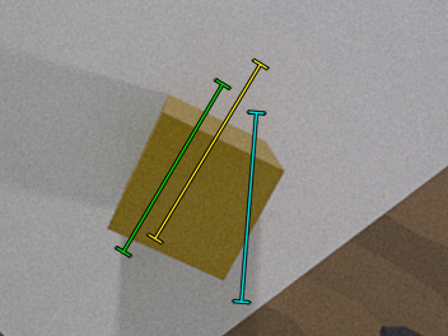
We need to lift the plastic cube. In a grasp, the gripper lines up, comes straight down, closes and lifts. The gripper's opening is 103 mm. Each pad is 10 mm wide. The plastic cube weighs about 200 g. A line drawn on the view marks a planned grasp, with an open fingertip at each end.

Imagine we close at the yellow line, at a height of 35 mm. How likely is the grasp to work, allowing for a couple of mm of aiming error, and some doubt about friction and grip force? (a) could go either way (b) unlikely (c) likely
c
